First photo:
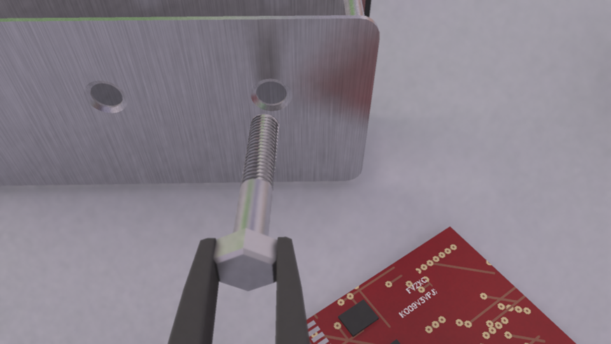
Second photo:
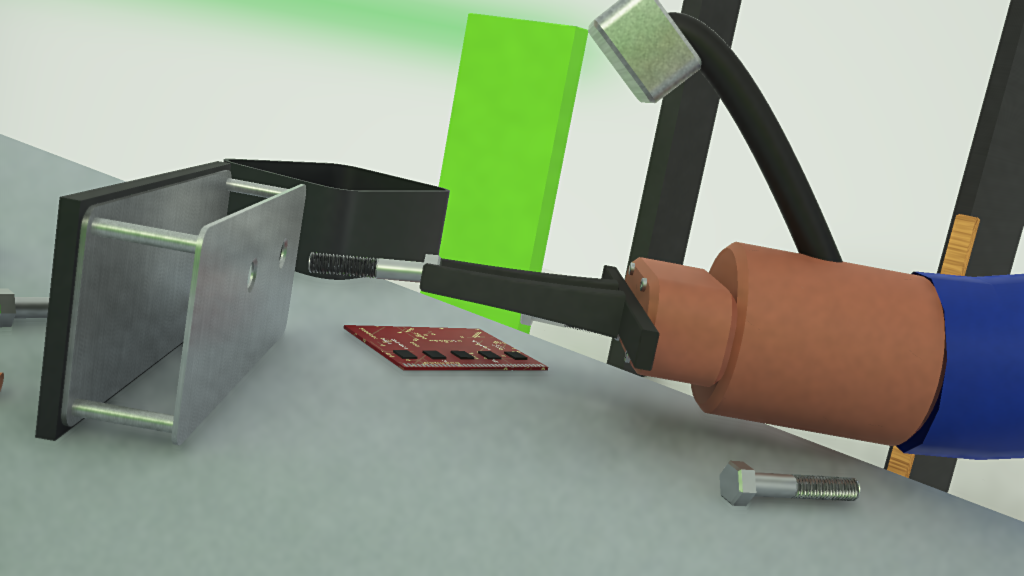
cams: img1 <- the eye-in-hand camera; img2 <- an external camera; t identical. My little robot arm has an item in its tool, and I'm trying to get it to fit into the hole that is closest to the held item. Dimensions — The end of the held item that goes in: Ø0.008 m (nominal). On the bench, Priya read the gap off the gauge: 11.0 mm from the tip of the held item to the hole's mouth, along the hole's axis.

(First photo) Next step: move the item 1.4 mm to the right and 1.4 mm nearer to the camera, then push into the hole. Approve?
No. Swing the item's rear end 3° to the right and 5° further from the camera, pivoting on its tip. Then make that move, and push it straight in.
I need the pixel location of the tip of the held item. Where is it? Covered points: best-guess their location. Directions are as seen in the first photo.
(264, 124)
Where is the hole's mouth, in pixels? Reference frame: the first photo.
(271, 95)
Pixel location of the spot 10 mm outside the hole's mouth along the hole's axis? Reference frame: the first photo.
(270, 118)
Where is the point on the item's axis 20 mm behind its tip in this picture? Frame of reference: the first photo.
(258, 174)
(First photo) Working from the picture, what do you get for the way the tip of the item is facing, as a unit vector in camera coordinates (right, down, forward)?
[0.02, -0.68, 0.73]
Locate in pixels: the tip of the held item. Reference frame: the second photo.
(310, 262)
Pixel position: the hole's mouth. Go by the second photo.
(283, 253)
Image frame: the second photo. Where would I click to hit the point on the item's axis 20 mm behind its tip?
(363, 267)
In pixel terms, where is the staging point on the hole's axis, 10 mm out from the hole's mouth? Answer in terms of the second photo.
(309, 257)
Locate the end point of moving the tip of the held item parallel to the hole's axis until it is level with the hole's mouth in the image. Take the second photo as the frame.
(282, 257)
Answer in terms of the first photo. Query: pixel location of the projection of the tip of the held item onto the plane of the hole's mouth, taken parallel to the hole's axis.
(266, 98)
